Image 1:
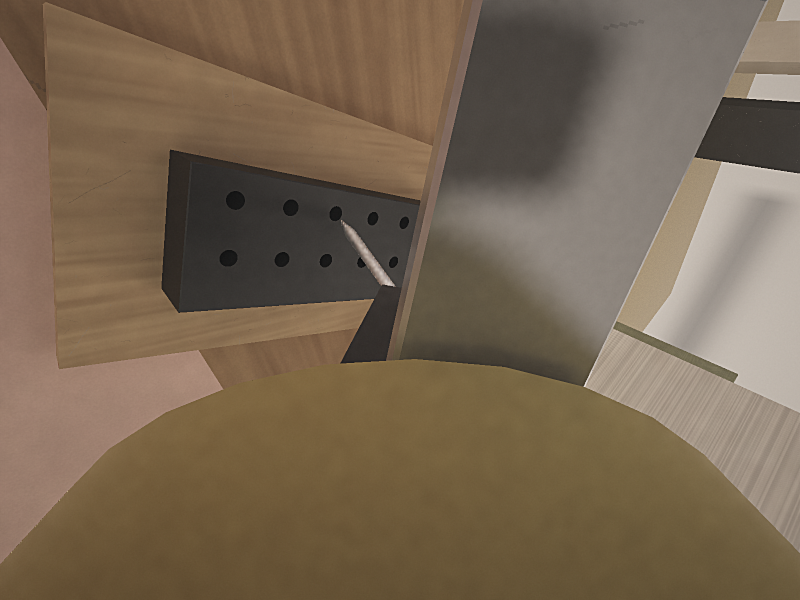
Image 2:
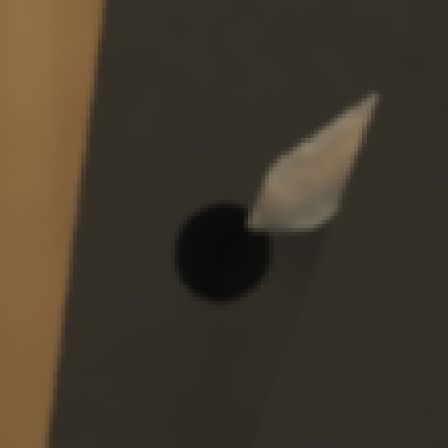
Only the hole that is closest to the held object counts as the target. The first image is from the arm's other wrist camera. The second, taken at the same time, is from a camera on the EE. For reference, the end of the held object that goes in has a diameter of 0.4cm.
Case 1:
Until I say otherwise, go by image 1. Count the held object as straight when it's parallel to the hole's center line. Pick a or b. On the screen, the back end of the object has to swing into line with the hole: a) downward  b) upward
b
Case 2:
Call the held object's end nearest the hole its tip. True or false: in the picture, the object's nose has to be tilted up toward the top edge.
False
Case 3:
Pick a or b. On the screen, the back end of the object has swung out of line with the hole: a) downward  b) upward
a
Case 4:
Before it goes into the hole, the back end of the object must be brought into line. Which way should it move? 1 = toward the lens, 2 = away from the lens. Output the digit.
1
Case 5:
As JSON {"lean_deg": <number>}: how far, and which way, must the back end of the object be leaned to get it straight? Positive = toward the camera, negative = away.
{"lean_deg": 23}
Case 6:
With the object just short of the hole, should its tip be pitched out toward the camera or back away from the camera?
Back away from the camera
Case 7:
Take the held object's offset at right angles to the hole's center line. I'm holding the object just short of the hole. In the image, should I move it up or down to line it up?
up
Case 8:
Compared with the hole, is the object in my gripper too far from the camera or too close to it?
It's too far from the camera.
